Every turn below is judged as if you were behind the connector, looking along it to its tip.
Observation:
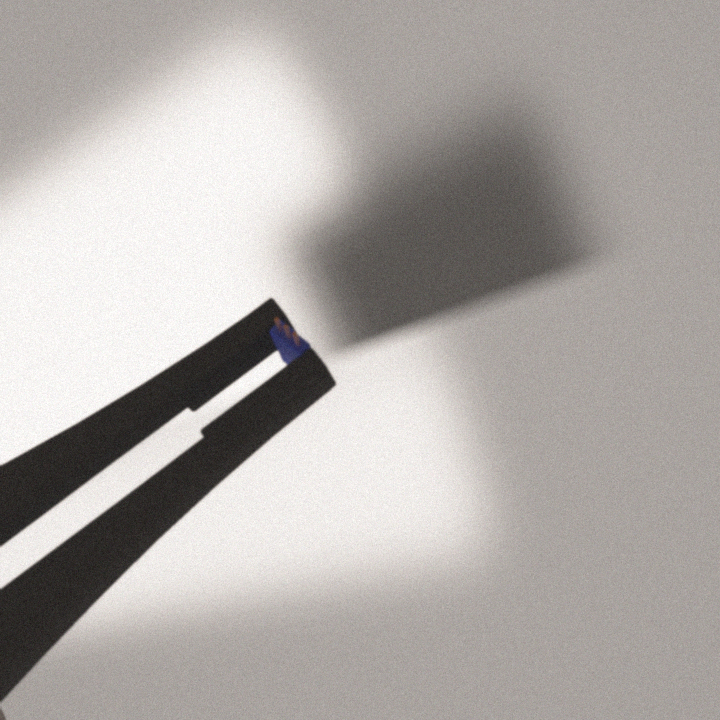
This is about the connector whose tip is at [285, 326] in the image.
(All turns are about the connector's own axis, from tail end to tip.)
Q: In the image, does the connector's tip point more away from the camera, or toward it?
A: Toward
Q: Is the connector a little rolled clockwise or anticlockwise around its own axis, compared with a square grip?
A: Clockwise
